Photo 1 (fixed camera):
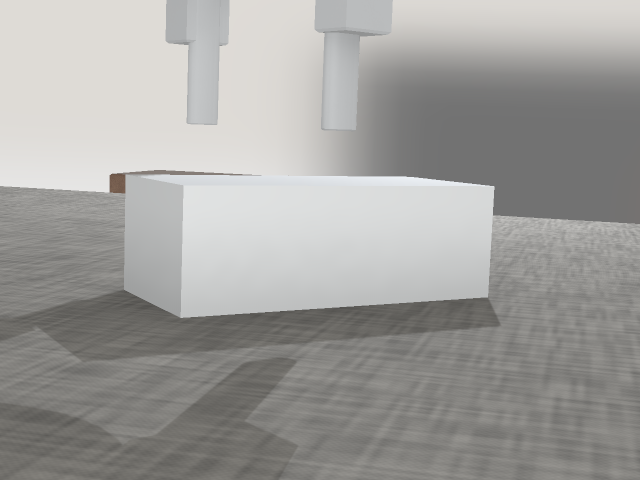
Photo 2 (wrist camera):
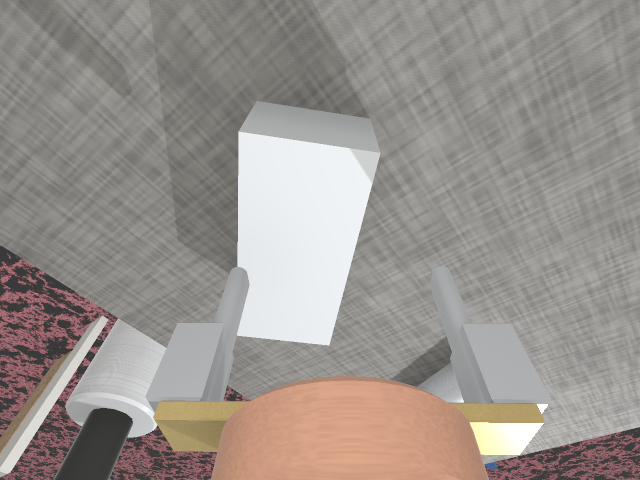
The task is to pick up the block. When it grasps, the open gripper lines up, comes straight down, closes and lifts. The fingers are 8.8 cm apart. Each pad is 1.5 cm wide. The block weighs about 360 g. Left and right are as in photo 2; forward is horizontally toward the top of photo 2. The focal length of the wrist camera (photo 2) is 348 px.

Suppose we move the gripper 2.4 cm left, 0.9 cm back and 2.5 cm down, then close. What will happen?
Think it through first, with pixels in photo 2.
Open fingertips: (215, 258) and (372, 257)
Their height above the table: 4.2 cm
Way in: clear.
The fingers overlap it by 0.5 cm from their tips.
Width at the pads: 6.2 cm
Once gripped, the pads press on it about 10° from head-on.
Weight: about 360 g
Center of mass: (297, 237), 0.1 cm horizontally from the middle of where it's gripped
The pads can hold that.
Answer: It's held firmly, and lifts cleanly.
